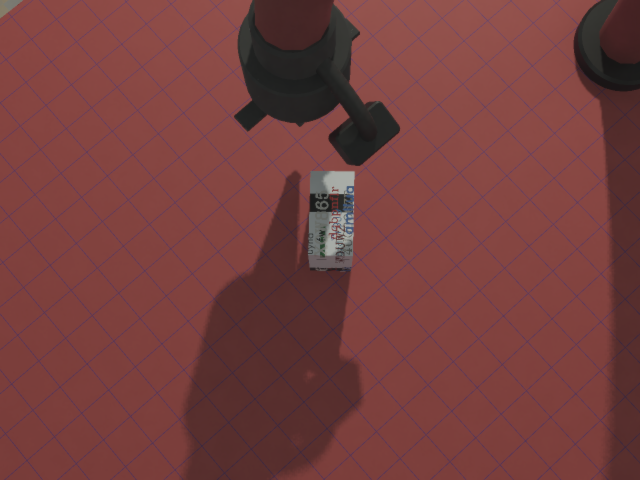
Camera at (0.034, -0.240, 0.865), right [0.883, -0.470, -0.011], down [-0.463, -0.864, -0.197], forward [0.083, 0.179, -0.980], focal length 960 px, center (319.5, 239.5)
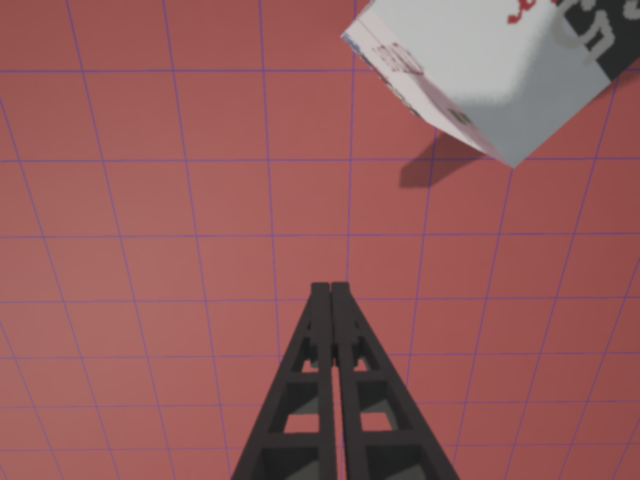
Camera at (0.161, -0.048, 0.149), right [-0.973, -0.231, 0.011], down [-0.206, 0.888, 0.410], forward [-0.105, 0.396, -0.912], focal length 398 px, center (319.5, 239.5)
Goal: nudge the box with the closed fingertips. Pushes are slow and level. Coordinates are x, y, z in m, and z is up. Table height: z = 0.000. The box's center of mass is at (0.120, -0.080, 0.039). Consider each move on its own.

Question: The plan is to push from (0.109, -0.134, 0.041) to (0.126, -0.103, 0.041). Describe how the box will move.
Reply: It slides, and turns counterclockwise by about 20° (seen from above).

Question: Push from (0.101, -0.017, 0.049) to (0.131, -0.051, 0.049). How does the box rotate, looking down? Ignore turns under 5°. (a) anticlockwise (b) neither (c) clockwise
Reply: c
